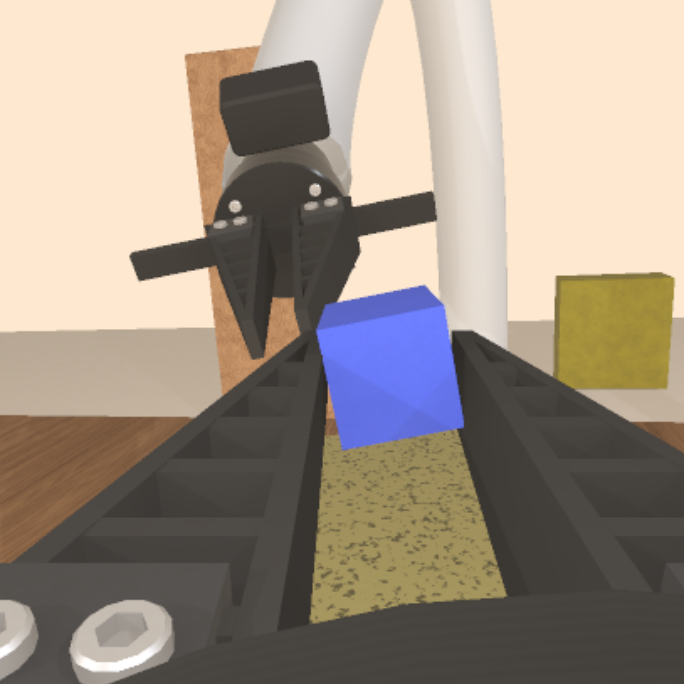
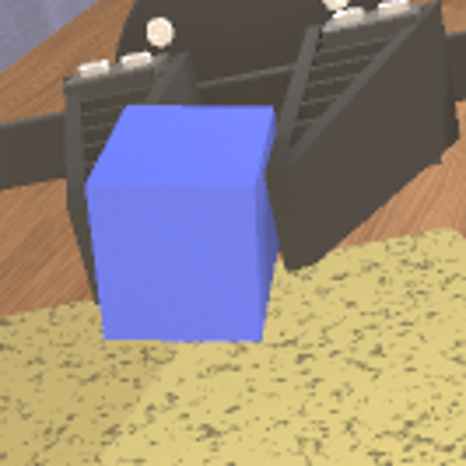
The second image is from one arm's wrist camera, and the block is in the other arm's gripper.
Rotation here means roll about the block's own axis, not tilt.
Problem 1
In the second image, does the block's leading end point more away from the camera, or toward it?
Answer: toward

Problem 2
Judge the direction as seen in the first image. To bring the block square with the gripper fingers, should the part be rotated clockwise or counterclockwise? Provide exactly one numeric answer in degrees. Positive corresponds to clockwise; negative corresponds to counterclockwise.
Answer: 11.4

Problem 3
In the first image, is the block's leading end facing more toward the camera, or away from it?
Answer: away

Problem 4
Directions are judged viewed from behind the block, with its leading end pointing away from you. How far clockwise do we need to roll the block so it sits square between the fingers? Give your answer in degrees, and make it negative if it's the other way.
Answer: 11.4

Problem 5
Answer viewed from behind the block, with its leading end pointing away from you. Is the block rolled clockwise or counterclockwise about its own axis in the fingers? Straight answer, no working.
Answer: counterclockwise
